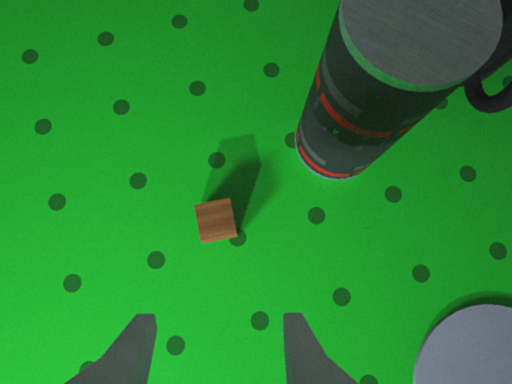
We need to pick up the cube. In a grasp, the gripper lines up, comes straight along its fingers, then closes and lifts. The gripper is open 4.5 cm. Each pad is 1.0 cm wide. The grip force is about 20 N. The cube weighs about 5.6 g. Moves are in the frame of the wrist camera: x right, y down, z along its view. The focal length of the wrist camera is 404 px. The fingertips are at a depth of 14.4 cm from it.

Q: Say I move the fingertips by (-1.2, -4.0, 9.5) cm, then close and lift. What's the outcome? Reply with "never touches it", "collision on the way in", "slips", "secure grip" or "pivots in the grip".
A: secure grip

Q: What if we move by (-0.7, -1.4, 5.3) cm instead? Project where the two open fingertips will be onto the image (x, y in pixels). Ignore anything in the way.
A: (168, 257) and (260, 257)

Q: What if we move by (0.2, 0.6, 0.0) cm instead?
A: (162, 339) and (288, 338)

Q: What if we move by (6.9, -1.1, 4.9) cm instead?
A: (326, 265) and (419, 264)

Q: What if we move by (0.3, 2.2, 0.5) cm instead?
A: (167, 378) and (289, 376)

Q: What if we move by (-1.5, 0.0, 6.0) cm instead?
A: (156, 283) and (245, 283)

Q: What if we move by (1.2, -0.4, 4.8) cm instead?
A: (206, 280) and (301, 280)

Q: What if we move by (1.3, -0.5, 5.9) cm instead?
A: (210, 274) and (300, 274)

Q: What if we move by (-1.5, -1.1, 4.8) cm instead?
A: (149, 267) and (245, 266)
